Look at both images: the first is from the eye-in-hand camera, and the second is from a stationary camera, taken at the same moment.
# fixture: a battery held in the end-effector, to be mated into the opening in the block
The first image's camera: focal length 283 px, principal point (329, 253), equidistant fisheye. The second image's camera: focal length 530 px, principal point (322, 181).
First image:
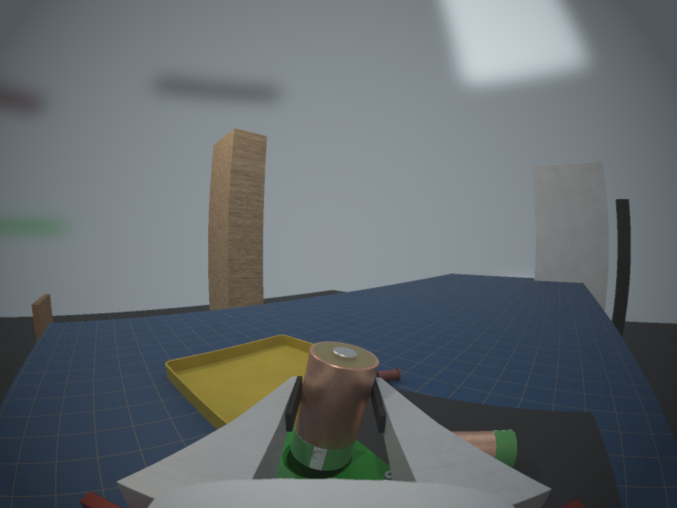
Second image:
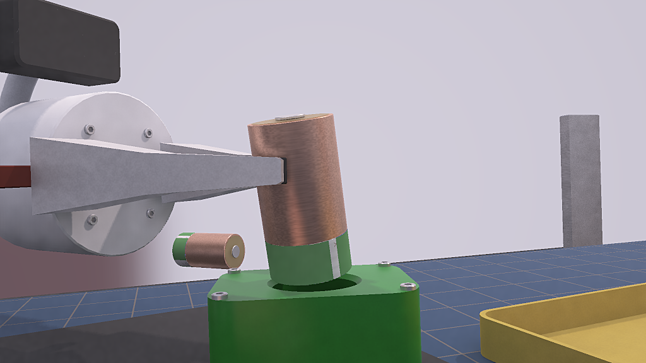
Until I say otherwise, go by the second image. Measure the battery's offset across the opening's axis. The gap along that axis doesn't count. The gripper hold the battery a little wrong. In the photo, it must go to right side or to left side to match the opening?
Right side
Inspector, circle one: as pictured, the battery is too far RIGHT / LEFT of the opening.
Left
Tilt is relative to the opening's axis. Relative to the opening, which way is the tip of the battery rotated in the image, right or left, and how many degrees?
Right, 5 degrees
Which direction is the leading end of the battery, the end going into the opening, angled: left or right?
right
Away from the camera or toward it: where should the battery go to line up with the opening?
Away from it
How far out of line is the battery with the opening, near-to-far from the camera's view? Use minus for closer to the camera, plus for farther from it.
-1.6 mm
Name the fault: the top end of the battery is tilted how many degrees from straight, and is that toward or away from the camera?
9 degrees toward the camera
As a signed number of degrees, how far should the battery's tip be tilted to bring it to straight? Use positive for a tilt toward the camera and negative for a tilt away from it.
+9°
